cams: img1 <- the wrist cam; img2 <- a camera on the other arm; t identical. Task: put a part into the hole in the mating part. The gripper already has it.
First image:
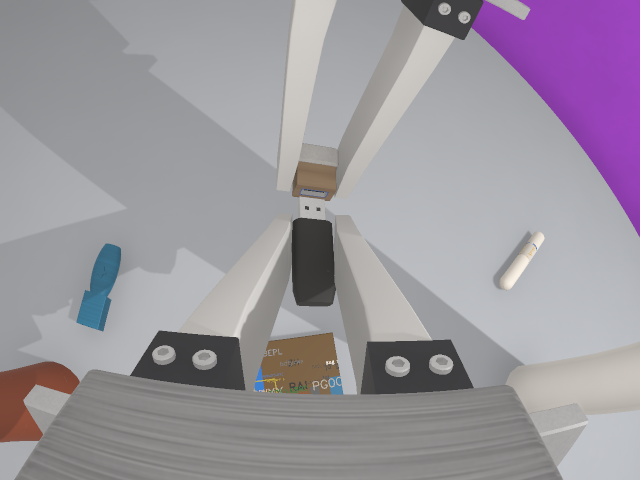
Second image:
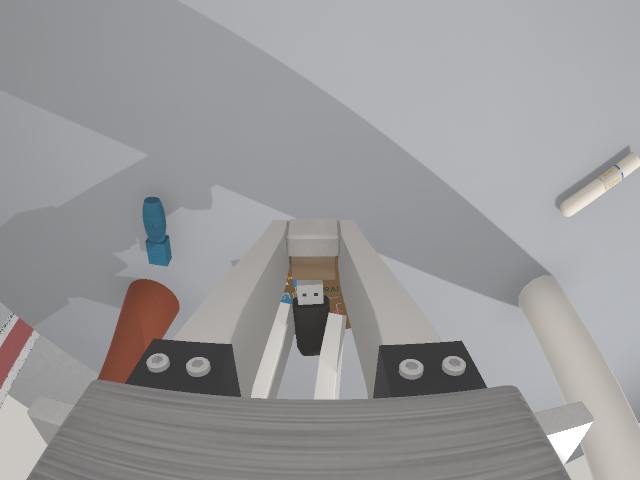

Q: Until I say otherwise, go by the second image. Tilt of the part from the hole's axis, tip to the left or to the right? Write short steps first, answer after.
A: Tip at x=309, y=282
30 mm back along its center line: x=312, y=327
If it were straight, that would be at x=310, y=325
The difference has a component of 1.8 px to the right
At about 1.96 px/mm, that's 1.8 / 1.96 = 0.9 mm
Its rear end leans asin(0.9 / 30) = 2° that way, so its tip points to the left
=> Left
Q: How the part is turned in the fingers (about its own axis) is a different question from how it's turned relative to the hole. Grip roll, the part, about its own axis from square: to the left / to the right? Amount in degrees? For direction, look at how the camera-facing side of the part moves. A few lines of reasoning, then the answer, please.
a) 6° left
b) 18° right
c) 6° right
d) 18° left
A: Across its tip, its midline runs from x=296, y=282 to x=322, y=281
Square in the fingers, that would run from x=297, y=280 to x=322, y=284
So it's rolled about 18° to the right
=> b
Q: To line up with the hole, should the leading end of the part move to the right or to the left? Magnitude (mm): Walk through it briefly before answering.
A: Tip at x=309, y=282, hole at x=313, y=271
Gap along the axis ≈ 4.9 mm
Pushed straight in, it lands at x=309, y=274
Its miss has a component of 4.4 px to the left
Scale that way ≈ 2.23 px/mm
Offset = 4.4 / 2.23 = 2.0 mm
=> 2.0 mm right
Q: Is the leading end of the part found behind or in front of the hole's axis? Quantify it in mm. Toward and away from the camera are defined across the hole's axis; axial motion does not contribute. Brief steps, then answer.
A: The second image: tip at x=309, y=282, hole at x=313, y=271
The first image: tip at x=310, y=200, hole at x=313, y=193
Let g be the gap along the axis, d the offset away from the second image's camera, and s the offset to the right in the second image
s ≈ -2.0 mm
In the second image it looks 4.9 mm out along the axis: 0.77 g - 0.64 d - 0.01 s = 4.9
In the first image it looks 3.2 mm out along the axis: 0.87 g + 0.48 d + 0.14 s = 3.2
Solving: g = 4.9 mm, d = -1.7 mm
=> 1.7 mm in front
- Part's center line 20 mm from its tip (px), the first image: x=312, y=239
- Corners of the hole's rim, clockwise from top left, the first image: x=302, y=189, x=327, y=192, x=325, y=197, x=300, y=194
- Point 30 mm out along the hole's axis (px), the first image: x=313, y=252
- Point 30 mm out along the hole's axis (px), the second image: x=314, y=316
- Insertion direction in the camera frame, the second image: [0.00, -0.82, -0.57]
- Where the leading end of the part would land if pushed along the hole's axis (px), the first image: x=310, y=190
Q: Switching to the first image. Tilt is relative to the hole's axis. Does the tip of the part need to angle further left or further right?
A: Further right
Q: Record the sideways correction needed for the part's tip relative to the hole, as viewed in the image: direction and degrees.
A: Right, 2°
